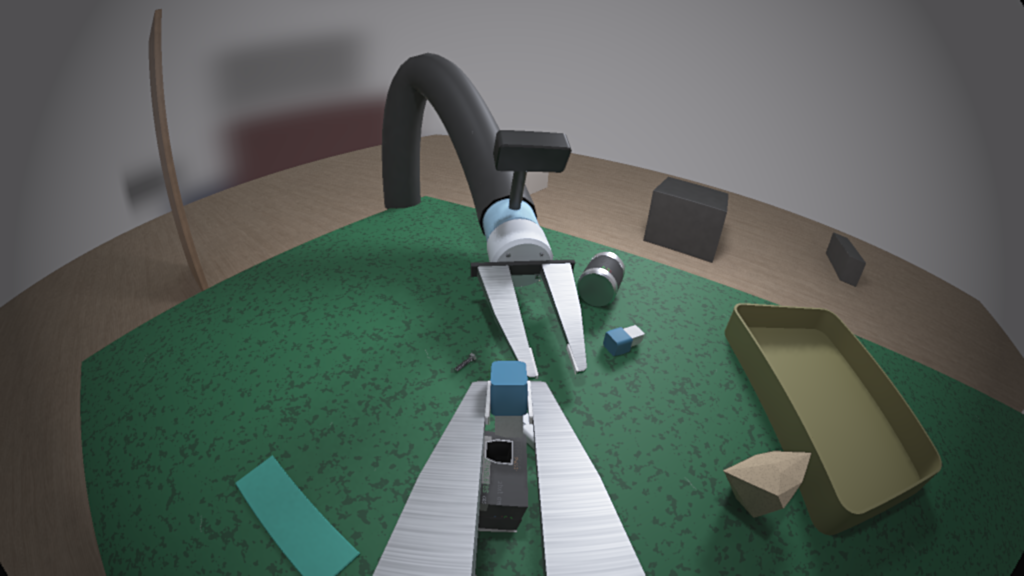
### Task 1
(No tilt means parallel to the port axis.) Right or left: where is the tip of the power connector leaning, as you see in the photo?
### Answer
right
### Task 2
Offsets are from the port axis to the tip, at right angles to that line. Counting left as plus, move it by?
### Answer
1.8 mm
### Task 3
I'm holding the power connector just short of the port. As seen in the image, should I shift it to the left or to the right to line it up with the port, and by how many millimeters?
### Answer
To the left, 1.8 mm
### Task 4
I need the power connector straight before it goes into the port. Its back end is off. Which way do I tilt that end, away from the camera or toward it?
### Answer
Toward the camera.
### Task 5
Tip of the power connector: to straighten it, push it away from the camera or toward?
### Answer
Away
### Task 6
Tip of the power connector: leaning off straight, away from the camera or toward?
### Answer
Toward
